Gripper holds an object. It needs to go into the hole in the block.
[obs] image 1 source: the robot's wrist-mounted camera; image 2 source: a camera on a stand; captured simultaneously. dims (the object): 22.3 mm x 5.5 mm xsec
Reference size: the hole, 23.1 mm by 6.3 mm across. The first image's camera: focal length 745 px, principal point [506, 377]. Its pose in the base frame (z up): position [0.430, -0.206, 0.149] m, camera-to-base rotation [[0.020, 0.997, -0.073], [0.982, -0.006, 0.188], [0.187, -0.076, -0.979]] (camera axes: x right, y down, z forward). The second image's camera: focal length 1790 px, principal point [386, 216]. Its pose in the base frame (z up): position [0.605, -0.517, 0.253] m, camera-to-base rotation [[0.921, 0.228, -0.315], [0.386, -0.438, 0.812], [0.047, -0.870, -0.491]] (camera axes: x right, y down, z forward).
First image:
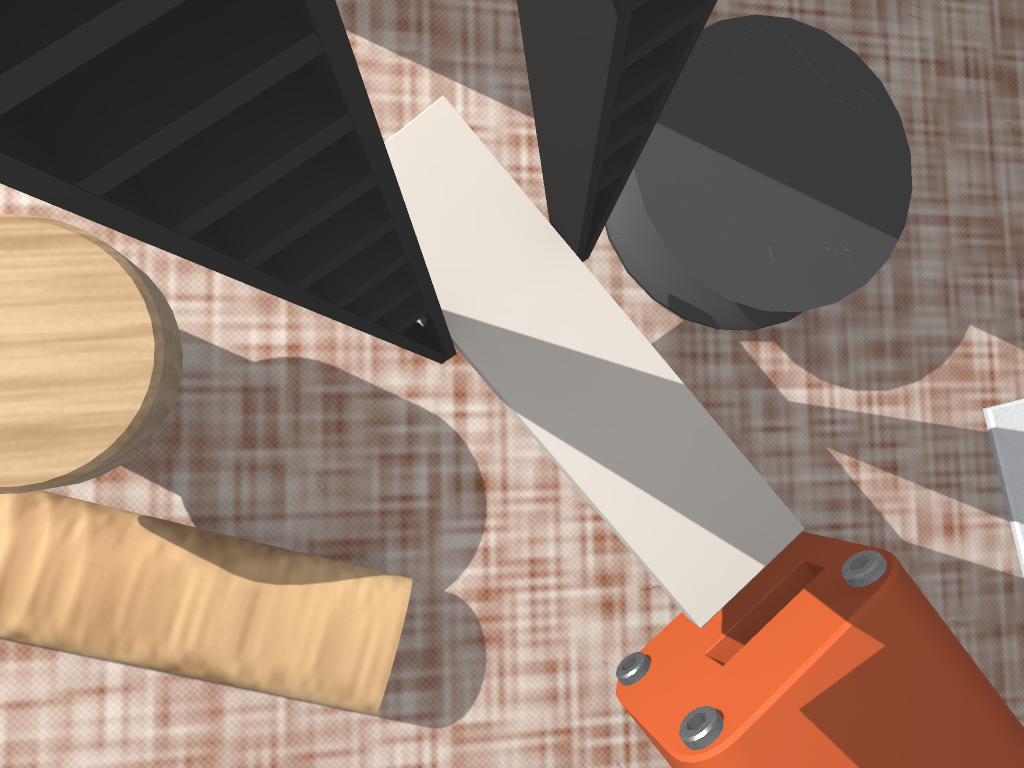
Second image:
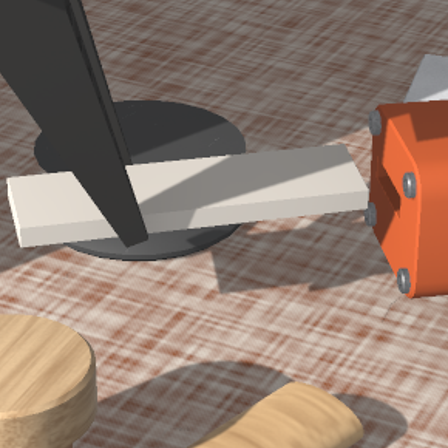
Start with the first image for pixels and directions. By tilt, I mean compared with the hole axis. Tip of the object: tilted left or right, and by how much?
Right by 3°
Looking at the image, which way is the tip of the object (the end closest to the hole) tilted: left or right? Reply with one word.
right
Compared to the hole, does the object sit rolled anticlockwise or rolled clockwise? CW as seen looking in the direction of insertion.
Clockwise
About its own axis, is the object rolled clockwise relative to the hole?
Yes
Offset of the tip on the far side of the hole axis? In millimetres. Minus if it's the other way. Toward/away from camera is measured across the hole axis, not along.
-4
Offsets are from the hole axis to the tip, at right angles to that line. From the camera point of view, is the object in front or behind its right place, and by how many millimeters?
In front, 4 mm
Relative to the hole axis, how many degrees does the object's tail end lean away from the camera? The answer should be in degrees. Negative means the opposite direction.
-1
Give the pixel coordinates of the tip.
[746, 574]
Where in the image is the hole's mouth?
[764, 610]
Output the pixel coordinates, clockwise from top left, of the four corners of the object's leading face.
[688, 618], [787, 523], [805, 529], [701, 629]
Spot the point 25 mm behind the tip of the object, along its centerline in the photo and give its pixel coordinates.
[644, 454]
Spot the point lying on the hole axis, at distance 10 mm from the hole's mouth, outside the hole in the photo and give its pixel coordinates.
[728, 562]
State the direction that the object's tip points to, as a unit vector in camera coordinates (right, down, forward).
[0.65, 0.76, 0.06]
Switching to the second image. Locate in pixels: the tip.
[356, 175]
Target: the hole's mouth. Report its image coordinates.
[388, 187]
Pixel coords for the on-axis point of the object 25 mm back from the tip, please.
[259, 185]
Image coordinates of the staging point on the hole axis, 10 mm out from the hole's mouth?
[350, 190]
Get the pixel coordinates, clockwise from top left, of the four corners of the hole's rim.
[377, 155], [400, 198], [399, 220], [376, 177]
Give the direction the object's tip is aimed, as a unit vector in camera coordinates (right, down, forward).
[0.95, -0.11, 0.28]
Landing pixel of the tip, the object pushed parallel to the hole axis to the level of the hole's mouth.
[389, 172]
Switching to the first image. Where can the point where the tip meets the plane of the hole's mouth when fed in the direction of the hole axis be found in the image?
[778, 616]
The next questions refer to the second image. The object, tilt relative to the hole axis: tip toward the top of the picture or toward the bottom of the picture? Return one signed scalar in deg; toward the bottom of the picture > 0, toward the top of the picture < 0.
-1
